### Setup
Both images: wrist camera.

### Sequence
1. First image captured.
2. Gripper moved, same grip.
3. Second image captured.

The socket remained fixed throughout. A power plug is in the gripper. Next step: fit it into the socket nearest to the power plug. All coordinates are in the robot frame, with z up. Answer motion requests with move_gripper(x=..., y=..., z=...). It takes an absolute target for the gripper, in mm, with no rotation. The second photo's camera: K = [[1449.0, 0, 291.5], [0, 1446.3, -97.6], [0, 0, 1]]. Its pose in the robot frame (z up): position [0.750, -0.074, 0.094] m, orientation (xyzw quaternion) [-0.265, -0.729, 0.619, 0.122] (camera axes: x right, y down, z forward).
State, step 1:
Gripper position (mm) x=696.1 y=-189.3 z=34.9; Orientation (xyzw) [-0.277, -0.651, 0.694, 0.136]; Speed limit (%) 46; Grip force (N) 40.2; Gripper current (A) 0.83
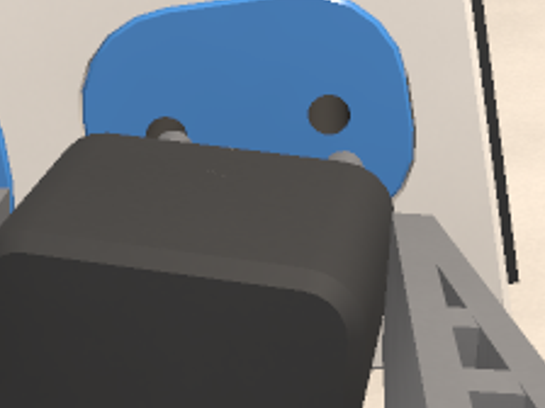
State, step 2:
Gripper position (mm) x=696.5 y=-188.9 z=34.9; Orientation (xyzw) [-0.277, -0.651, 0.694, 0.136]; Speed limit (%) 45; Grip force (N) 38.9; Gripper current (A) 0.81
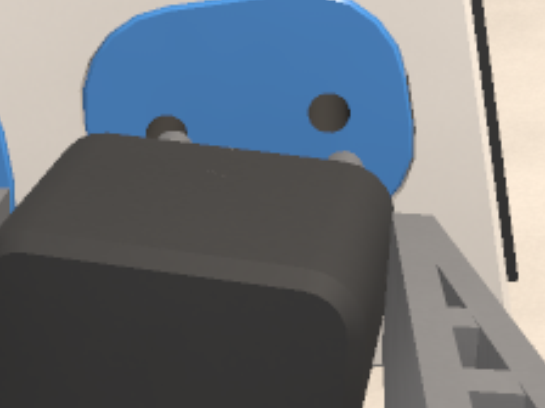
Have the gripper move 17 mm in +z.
move_gripper(x=696.5, y=-188.9, z=51.9)
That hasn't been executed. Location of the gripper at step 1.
x=696.1 y=-189.3 z=34.9
